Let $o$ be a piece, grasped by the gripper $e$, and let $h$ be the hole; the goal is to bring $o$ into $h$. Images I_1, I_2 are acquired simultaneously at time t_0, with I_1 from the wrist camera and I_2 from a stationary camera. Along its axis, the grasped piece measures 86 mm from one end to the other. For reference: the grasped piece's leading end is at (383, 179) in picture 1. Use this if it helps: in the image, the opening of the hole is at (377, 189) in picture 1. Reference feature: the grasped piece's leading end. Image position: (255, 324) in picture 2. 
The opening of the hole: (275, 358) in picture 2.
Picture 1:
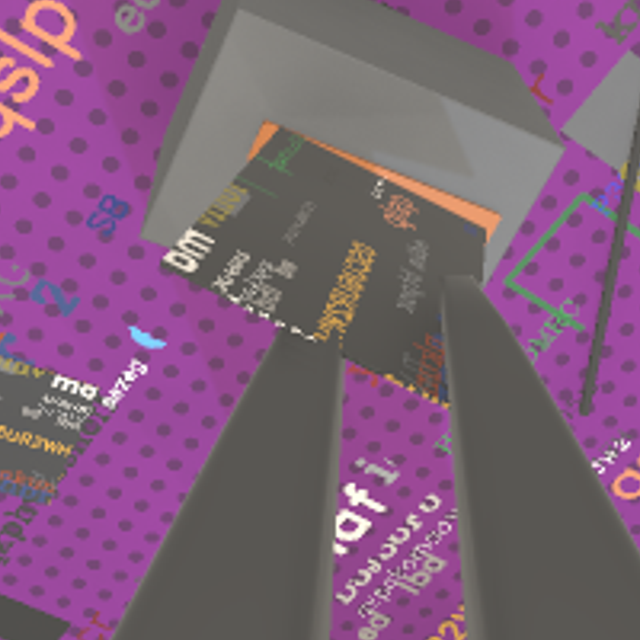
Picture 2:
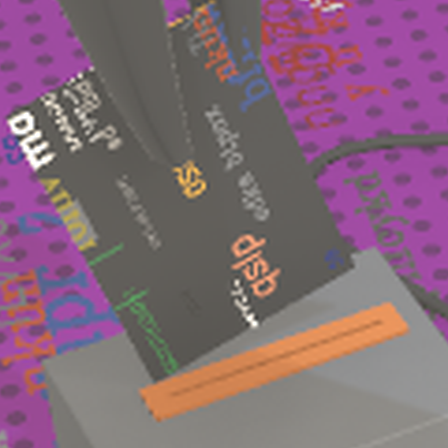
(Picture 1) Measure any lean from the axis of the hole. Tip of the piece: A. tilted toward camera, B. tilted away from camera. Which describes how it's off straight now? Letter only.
B
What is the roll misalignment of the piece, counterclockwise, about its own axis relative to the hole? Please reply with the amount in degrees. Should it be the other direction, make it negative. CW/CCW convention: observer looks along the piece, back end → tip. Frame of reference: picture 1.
+0.1
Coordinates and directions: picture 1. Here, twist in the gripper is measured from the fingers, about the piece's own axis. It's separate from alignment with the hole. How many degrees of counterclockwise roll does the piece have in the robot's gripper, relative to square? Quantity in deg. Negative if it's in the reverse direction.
-26.5
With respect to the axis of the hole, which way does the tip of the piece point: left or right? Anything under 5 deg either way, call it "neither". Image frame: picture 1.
Right
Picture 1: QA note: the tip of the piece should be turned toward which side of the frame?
Left
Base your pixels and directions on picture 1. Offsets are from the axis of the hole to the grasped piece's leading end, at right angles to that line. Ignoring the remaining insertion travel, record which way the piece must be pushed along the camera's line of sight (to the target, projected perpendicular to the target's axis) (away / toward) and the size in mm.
Away, 6 mm
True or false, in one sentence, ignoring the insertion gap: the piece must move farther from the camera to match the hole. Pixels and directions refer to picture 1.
True, it must move farther from the camera.
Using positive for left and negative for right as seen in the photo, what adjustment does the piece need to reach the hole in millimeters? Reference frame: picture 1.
+2 mm
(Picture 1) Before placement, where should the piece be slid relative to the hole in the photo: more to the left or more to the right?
It should be slid more to the left.
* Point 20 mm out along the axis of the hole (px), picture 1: (385, 227)
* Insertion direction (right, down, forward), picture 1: [-0.10, -0.43, 0.90]
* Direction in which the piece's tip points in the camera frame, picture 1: [0.12, -0.29, 0.95]
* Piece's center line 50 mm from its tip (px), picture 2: (178, 173)
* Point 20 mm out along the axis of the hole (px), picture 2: (268, 293)
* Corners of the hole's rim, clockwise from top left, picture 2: (169, 393), (376, 321), (379, 324), (171, 397)
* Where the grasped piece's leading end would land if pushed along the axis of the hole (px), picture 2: (258, 346)
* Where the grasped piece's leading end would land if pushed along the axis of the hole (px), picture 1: (380, 166)
